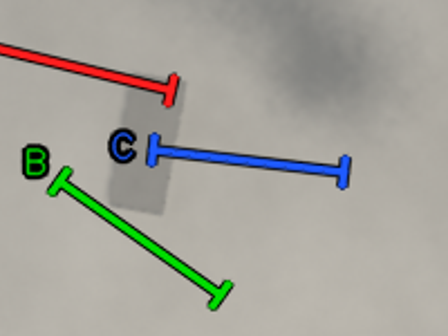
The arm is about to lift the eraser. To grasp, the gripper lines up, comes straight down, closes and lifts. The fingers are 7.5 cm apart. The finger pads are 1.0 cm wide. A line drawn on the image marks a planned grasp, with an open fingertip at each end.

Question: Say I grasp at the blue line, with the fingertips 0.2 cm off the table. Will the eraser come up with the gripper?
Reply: No.
